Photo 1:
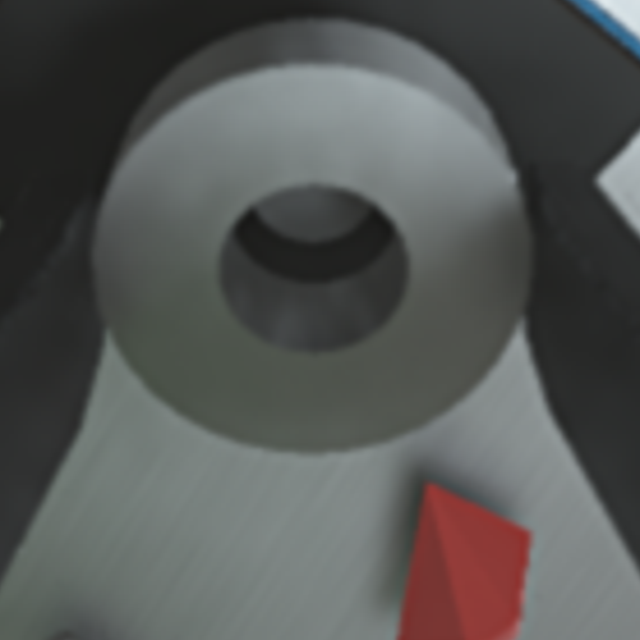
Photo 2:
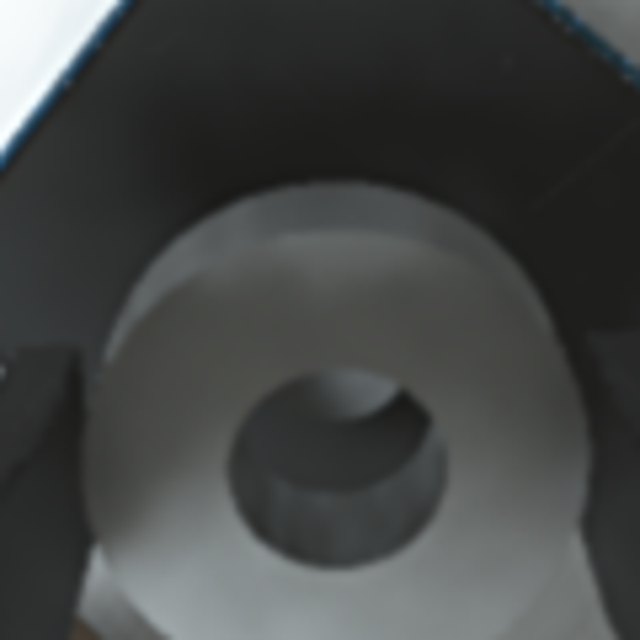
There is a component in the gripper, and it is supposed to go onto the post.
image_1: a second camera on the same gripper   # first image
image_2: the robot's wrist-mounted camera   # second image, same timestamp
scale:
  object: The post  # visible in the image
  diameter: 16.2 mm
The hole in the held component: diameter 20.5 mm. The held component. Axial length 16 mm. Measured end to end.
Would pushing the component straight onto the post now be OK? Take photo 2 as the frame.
Yes. It's lined up and straight, so guide it straight on.
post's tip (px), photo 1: [313, 183]
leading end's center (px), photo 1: [314, 207]
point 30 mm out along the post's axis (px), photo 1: [315, 296]
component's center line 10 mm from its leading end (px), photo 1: [314, 245]
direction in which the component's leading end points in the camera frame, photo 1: [-0.05, -0.34, 0.94]
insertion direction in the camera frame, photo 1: [-0.06, -0.32, 0.95]
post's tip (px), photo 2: [335, 352]
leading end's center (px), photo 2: [335, 403]
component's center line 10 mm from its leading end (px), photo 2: [337, 445]
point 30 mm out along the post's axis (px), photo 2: [337, 483]
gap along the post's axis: 10.2 mm
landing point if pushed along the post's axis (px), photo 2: [334, 363]
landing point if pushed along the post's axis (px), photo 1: [313, 173]
